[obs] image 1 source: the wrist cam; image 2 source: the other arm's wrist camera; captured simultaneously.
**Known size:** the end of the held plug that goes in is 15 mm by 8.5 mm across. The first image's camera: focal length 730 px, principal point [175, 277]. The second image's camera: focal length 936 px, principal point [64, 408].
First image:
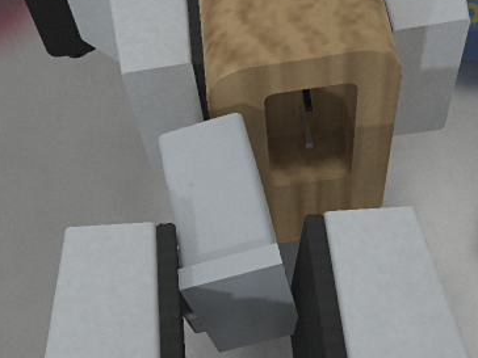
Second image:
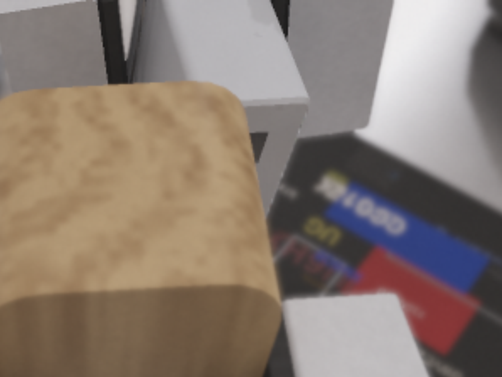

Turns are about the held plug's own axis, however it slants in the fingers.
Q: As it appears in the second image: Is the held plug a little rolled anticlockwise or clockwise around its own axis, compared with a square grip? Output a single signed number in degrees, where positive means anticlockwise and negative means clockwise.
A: -12.4
